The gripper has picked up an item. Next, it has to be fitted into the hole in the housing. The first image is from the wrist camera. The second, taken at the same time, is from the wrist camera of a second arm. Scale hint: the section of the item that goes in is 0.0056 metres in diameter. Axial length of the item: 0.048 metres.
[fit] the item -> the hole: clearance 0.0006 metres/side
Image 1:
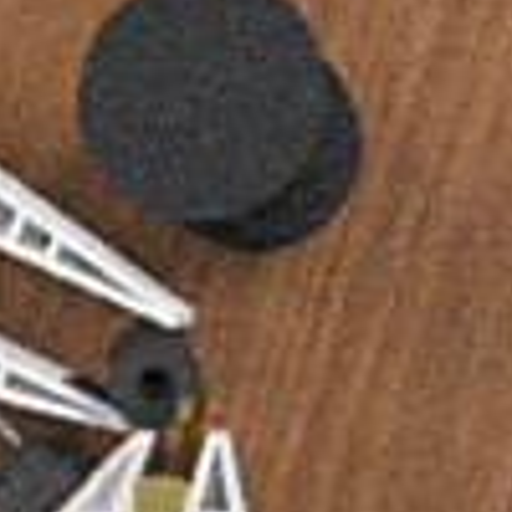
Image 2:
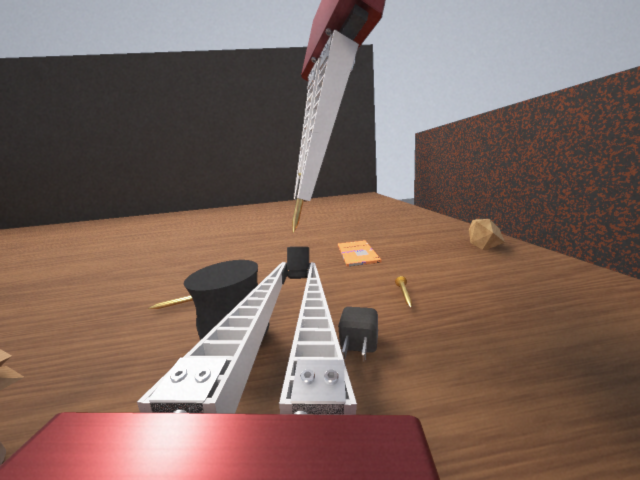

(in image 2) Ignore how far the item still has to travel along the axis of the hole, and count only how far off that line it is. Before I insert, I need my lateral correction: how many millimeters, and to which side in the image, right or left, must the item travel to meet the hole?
4.0 mm, right
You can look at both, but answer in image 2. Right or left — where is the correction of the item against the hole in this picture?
Right
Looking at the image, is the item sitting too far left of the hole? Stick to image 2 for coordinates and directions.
Yes
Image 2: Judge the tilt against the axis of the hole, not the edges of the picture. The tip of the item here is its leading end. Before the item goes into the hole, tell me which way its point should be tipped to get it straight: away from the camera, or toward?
Toward
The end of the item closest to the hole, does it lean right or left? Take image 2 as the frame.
It leans left.
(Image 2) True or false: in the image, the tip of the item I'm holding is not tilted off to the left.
False
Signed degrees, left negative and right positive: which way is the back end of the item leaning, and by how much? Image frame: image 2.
+12°
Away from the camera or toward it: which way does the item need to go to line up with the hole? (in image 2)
toward
